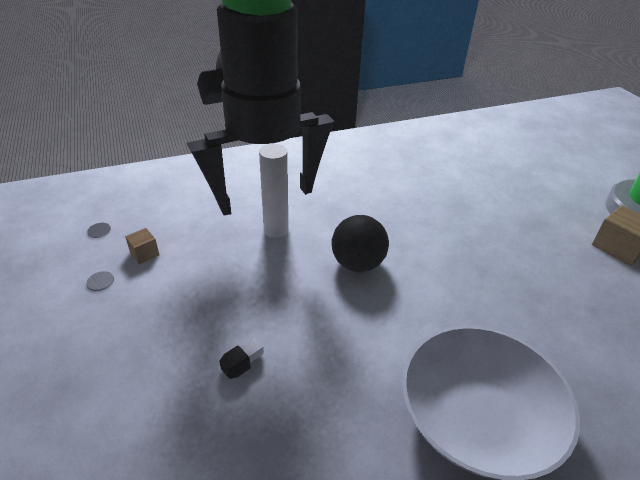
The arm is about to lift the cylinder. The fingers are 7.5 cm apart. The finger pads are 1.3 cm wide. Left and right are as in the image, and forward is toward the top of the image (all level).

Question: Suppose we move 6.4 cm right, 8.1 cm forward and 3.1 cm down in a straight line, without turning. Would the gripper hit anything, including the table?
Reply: Yes.
